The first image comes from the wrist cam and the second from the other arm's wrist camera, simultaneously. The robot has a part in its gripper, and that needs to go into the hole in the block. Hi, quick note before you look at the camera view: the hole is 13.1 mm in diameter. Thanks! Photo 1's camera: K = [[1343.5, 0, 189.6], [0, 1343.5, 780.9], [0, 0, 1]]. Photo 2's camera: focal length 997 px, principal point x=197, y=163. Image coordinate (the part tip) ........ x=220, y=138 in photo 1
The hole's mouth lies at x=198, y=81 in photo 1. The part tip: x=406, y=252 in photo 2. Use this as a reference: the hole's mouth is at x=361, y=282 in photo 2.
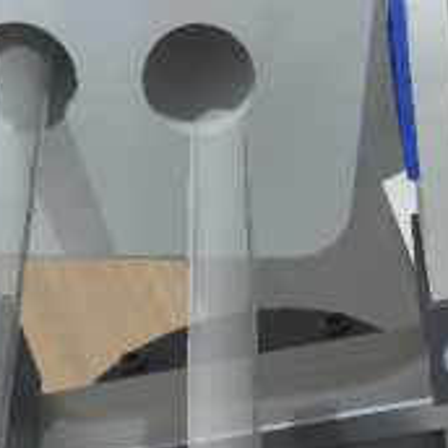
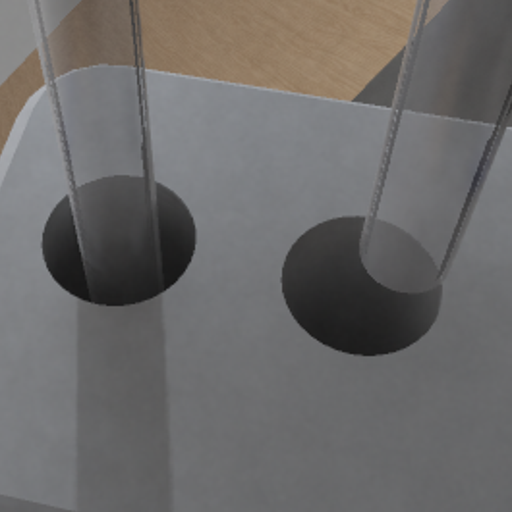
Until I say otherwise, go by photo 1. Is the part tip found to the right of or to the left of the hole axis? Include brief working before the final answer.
Leading end at x=220, y=138, hole at x=198, y=81
Gap along the axis ≈ 8.6 mm
Pushed straight in, it lands at x=220, y=96
Its miss has a component of 21.4 px to the right
Scale that way ≈ 8.58 px/mm
Offset = 21.4 / 8.58 = 2.5 mm
Final answer: Right
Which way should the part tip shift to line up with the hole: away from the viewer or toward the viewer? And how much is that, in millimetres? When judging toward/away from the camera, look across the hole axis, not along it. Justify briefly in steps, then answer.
Photo 1: leading end at x=220, y=138, hole at x=198, y=81
Photo 2: leading end at x=406, y=252, hole at x=361, y=282
Let g be the gap along the axis, d the offset away from photo 1's camera, and s the offset to the right in photo 1
s ≈ 2.5 mm
In photo 1 it looks 5.7 mm out along the axis: 0.48 g + 0.88 d - 0.01 s = 5.7
In photo 2 it looks 3.0 mm out along the axis: 0.51 g - 0.86 d + 0.07 s = 3.0
Solving: g = 8.6 mm, d = 1.8 mm
Final answer: 1.8 mm toward
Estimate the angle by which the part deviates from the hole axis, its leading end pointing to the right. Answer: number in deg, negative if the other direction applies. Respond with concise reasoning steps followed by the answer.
Leading end at x=220, y=138
30 mm back along its center line: x=222, y=304
If it were straight, that would be at x=220, y=304
The difference has a component of 2.3 px to the right
At about 9.9 px/mm, that's 2.3 / 9.9 = 0.2 mm
Its rear end leans asin(0.2 / 30) = 0° that way
Final answer: 0
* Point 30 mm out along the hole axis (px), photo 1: x=196, y=237
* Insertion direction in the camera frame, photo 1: [0.01, -0.83, 0.56]
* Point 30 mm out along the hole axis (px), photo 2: x=422, y=25
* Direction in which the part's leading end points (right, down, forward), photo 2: [0.01, 0.59, 0.81]
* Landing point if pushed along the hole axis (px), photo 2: x=389, y=307
